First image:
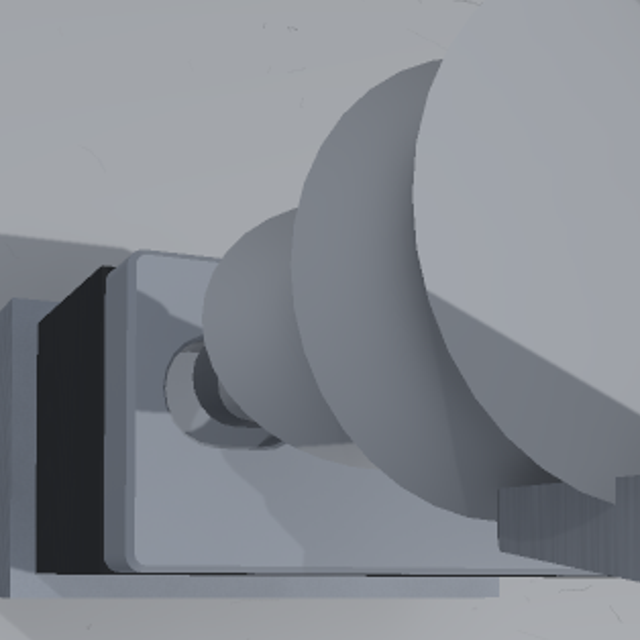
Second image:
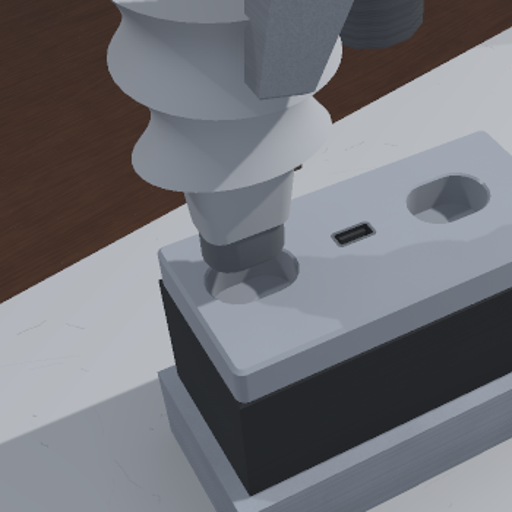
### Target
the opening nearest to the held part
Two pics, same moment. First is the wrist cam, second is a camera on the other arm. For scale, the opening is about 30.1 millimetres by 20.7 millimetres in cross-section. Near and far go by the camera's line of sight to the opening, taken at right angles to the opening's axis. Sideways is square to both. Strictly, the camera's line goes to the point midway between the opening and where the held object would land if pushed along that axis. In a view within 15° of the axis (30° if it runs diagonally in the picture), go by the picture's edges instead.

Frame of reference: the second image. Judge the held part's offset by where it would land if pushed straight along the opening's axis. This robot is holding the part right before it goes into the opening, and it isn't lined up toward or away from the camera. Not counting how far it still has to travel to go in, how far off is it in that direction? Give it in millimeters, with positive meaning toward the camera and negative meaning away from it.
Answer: +1 mm

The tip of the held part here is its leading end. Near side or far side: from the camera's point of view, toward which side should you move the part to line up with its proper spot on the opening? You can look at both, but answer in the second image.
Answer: Far side

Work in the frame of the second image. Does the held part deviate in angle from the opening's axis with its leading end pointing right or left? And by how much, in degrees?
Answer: 0°

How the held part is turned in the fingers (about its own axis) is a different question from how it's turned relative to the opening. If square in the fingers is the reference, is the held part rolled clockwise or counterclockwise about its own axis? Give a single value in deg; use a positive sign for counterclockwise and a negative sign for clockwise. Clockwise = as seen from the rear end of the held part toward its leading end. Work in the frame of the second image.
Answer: 0
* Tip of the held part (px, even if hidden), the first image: [256, 383]
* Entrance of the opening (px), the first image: [238, 392]
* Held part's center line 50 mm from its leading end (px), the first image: [416, 322]
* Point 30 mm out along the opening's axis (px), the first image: [315, 364]
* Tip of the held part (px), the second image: [243, 249]
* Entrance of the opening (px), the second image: [251, 273]
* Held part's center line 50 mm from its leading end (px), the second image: [231, 110]
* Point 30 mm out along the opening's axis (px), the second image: [245, 201]
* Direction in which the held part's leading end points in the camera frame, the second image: [-0.02, 0.60, 0.80]
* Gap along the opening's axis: 12 mm
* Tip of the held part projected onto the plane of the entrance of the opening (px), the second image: [246, 276]
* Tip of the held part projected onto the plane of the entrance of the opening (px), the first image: [229, 393]
